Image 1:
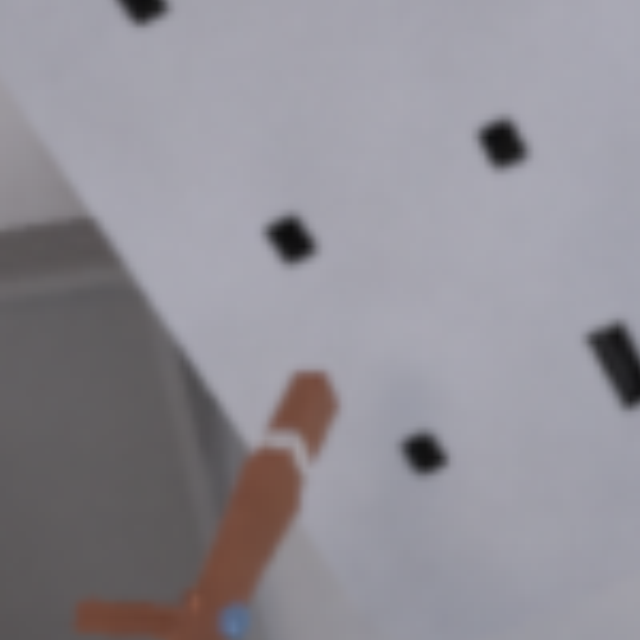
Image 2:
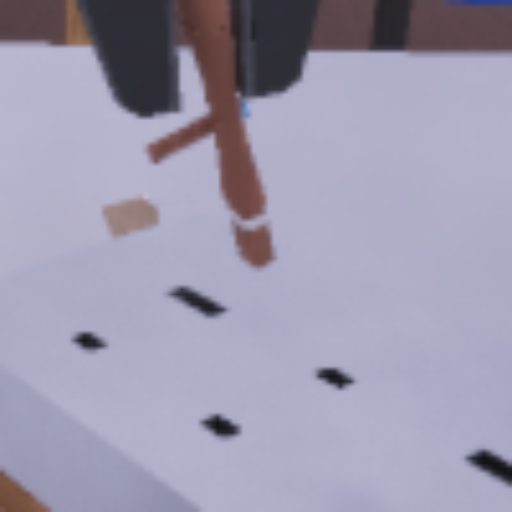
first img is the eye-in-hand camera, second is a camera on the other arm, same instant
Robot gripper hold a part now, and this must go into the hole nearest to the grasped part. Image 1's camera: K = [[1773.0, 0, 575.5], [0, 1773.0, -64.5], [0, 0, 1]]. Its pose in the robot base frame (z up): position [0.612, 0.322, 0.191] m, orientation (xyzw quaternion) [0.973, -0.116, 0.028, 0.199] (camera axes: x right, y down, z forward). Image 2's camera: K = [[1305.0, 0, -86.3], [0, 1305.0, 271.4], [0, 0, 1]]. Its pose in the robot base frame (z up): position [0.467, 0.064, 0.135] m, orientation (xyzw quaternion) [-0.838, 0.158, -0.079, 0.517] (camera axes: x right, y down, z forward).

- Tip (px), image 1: [316, 389]
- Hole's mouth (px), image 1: [291, 239]
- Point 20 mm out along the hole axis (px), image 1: [282, 342]
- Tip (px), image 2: [257, 256]
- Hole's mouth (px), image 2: [221, 426]
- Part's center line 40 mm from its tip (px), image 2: [210, 43]
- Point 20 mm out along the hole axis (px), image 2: [230, 321]
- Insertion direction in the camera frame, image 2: [0.03, 0.89, 0.45]
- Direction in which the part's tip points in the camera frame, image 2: [0.32, 0.73, 0.61]
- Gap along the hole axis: 30.3 mm
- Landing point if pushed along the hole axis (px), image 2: [241, 419]
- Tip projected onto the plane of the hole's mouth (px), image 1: [325, 227]

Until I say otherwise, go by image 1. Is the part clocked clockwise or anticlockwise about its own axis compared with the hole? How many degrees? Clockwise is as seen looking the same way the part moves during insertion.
Can't tell exactly from this view: somewhere between 18 degrees clockwise and 18 degrees anticlockwise. A closer look or another angle would help.

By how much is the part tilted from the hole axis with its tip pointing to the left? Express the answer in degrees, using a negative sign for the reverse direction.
-17

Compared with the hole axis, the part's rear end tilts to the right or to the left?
Left

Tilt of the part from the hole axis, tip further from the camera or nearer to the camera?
Nearer

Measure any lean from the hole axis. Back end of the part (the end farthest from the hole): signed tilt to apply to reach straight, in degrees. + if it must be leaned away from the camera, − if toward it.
-12°

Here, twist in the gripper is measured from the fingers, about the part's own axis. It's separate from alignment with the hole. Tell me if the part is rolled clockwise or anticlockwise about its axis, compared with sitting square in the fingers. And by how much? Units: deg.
Unclear from this view: somewhere between 20 degrees clockwise and 17 degrees anticlockwise. I'd look again from closer, or from another side.

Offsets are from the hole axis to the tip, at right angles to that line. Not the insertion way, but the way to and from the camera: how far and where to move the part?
1.9 mm farther from the camera

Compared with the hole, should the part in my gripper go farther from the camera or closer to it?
It should go farther from the camera.

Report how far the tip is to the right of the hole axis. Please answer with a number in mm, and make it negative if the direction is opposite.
3.8

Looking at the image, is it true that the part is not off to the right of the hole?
No

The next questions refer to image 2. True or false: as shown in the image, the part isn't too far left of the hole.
True
